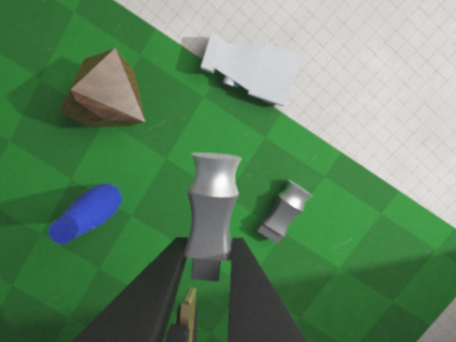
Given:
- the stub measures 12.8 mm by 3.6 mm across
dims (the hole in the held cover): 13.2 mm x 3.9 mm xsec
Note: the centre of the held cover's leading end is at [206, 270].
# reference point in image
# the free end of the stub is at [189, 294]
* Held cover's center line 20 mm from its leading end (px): [210, 223]
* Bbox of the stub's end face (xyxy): [184, 287, 194, 301]
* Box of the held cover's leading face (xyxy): [190, 260, 220, 282]
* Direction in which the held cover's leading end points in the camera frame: [-0.09, 0.98, 0.17]
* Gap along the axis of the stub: 11.2 mm
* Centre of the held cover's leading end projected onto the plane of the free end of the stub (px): [204, 295]
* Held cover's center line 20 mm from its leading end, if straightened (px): [211, 224]
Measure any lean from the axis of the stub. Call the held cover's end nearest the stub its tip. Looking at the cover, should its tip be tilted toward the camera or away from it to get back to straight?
away
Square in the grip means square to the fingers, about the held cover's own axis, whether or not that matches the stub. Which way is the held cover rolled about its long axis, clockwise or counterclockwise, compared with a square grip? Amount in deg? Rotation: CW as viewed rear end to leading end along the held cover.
0°
